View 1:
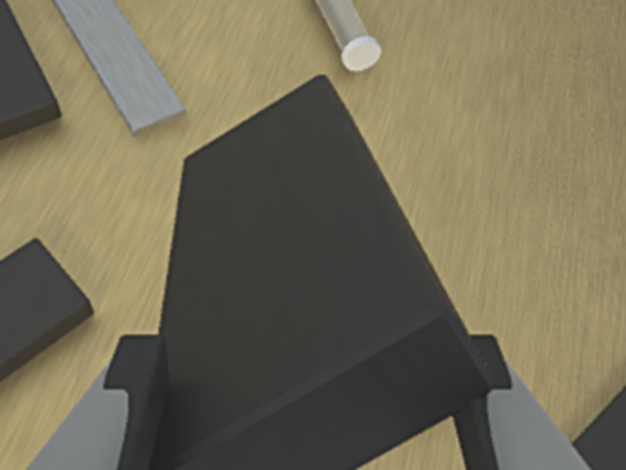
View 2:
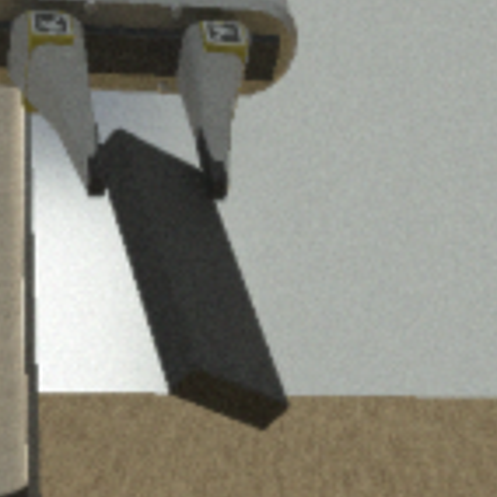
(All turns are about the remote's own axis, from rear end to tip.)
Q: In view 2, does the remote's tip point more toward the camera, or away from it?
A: toward

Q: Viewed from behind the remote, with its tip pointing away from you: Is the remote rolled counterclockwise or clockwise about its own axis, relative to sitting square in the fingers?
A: counterclockwise
